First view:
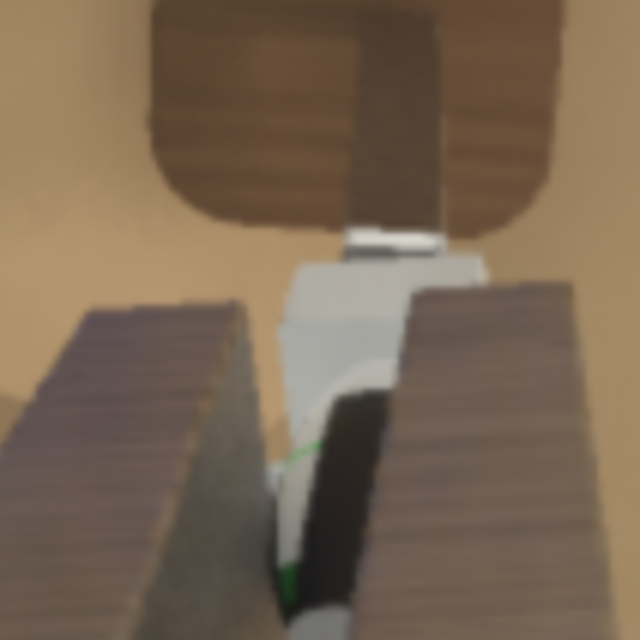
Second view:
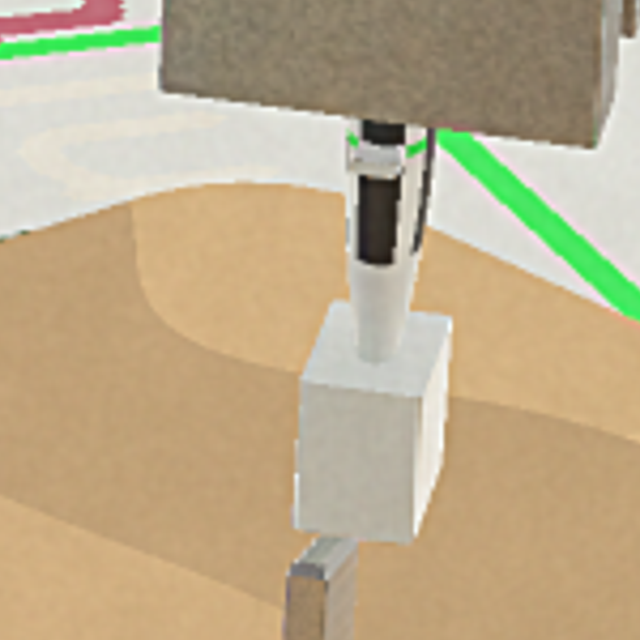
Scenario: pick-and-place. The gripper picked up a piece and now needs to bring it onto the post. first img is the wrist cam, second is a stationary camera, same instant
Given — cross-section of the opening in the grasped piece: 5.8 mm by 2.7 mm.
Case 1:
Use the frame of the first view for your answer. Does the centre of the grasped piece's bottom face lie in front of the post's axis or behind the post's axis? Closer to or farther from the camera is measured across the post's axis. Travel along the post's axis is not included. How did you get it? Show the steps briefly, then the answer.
The first view: leading end at (395, 317), post at (394, 257)
The second view: leading end at (367, 499), post at (323, 547)
Let g be the gap along the axis, d the offset away from the first view's camera, and s the offset to the right in the first view
s ≈ 0.1 mm
In the first view it looks 3.1 mm out along the axis: 0.29 g + 0.96 d = 3.1
In the second view it looks 2.7 mm out along the axis: 0.91 g - 0.11 d + 0.41 s = 2.7
Solving: g = 3.2 mm, d = 2.3 mm
Final answer: behind

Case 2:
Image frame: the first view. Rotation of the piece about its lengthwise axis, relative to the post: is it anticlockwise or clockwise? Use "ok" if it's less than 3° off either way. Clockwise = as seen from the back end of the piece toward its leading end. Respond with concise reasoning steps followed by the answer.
Across its leading end, its midline runs from (302, 322) to (488, 311)
Matched to the post, that would run from (302, 309) to (488, 324)
So it's rolled about 9° anticlockwise
Final answer: anticlockwise

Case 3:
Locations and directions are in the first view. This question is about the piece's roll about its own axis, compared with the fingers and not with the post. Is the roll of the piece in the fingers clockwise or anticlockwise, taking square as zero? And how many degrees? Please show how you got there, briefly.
Across its leading end, its midline runs from (302, 322) to (488, 311)
Square in the fingers, that would run from (302, 322) to (488, 311)
So it's rolled about 0°
Final answer: 0°

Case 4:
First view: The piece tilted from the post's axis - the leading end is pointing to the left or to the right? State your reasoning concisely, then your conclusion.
Leading end at (395, 317)
30 mm back along its center line: (348, 550)
If it were straight, that would be at (391, 533)
The difference has a component of 42.5 px to the left
At about 23.49 px/mm, that's 42.5 / 23.49 = 1.8 mm
Its back end leans asin(1.8 / 30) = 3° that way, so its leading end points to the right
Final answer: right

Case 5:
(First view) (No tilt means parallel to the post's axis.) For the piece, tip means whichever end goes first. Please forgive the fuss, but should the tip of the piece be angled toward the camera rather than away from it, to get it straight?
No
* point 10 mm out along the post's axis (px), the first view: (393, 315)
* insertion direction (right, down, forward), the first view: [-0.09, -0.36, 0.93]
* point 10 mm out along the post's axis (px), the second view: (331, 379)
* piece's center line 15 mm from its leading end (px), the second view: (383, 252)
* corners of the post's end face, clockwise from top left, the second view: (321, 526), (353, 533), (324, 568), (291, 562)
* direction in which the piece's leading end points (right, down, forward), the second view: [-0.05, 0.90, 0.43]
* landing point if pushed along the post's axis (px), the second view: (364, 553)
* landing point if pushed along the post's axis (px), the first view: (396, 298)

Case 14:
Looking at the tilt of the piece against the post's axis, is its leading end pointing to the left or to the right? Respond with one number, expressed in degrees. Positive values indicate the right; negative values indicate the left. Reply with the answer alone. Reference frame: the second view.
-1

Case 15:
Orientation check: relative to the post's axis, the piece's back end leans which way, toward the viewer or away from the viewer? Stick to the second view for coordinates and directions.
toward

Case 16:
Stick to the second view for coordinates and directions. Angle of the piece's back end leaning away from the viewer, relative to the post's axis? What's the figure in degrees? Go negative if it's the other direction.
-4
